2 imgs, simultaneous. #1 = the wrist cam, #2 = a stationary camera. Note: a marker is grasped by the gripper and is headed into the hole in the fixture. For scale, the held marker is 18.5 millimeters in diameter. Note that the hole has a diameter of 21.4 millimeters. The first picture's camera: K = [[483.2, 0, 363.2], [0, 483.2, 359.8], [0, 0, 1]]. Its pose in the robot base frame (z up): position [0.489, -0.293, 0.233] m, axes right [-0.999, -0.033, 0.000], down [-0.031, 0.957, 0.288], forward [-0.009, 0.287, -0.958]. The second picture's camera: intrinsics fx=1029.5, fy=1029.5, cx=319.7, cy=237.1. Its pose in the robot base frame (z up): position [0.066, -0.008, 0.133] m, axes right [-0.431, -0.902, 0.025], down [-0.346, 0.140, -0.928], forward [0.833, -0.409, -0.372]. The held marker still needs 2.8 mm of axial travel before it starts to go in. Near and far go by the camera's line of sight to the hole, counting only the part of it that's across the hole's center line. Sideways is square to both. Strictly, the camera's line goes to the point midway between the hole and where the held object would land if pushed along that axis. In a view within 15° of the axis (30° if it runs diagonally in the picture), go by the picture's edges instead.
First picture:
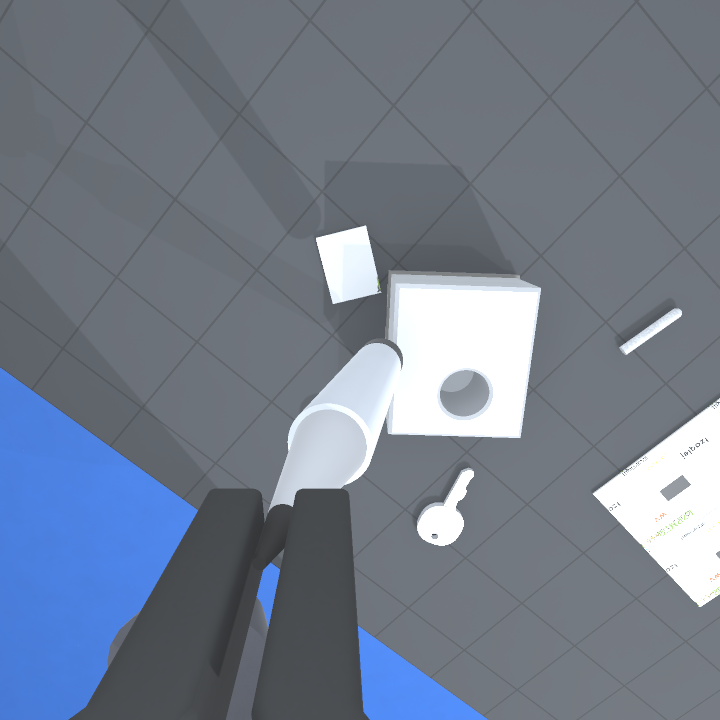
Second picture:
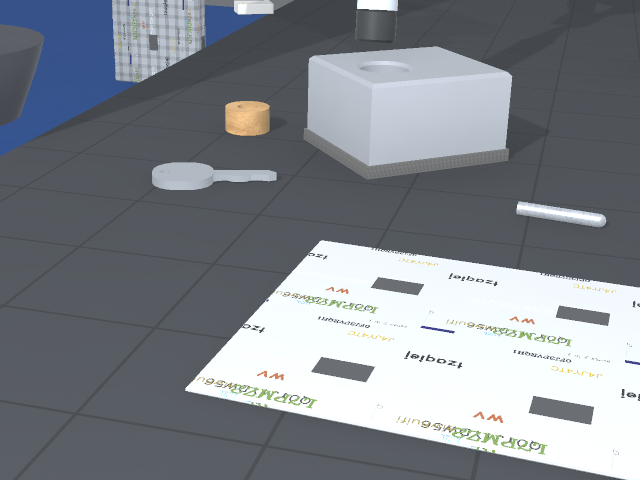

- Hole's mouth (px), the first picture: [465, 394]
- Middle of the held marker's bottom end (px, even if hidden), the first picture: [381, 359]
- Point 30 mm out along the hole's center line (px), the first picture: [481, 423]
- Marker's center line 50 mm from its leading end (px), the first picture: [363, 388]
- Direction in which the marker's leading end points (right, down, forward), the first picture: [0.14, -0.18, 0.97]
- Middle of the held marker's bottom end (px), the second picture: [375, 41]
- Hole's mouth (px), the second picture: [384, 67]
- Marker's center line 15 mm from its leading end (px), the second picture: [377, 8]
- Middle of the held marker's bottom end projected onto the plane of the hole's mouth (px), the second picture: [374, 47]
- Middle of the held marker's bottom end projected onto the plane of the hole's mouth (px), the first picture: [380, 358]

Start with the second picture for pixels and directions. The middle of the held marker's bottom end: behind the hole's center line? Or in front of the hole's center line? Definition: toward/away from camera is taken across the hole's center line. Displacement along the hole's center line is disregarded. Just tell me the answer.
Behind

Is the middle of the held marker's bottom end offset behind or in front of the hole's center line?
Behind

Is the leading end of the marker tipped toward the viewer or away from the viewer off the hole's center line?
Toward
